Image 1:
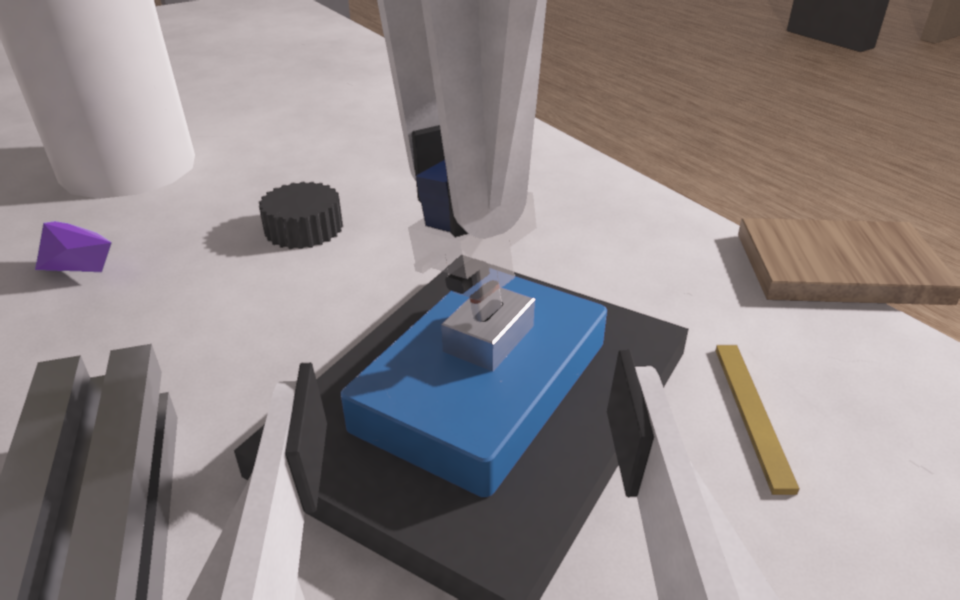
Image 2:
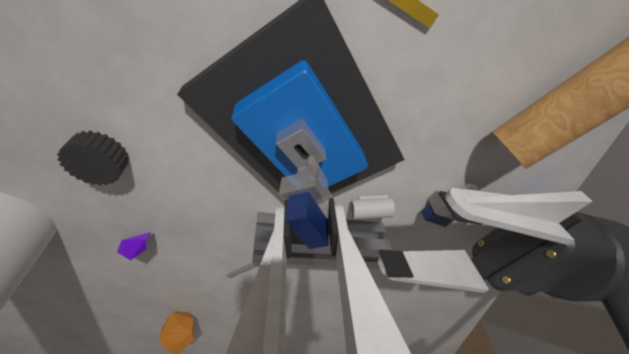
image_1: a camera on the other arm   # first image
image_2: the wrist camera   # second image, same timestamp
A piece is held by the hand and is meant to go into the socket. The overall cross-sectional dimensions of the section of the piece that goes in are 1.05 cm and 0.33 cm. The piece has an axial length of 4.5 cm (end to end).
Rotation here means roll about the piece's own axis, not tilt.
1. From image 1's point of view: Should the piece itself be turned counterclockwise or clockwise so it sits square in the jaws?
clockwise
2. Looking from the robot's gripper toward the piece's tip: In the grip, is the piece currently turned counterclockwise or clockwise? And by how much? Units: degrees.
counterclockwise, 24°
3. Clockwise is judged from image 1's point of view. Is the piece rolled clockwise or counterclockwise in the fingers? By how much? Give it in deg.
counterclockwise, 24°
